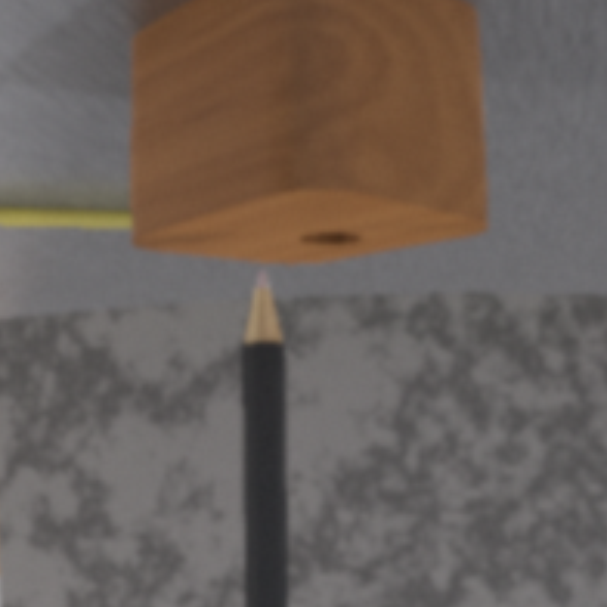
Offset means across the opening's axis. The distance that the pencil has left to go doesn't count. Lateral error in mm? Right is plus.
-11.3 mm
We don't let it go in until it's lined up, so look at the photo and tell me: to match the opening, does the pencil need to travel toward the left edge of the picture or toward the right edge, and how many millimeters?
Toward the right edge, 11.3 mm
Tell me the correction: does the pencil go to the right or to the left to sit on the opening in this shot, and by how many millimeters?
To the right, 11.3 millimeters
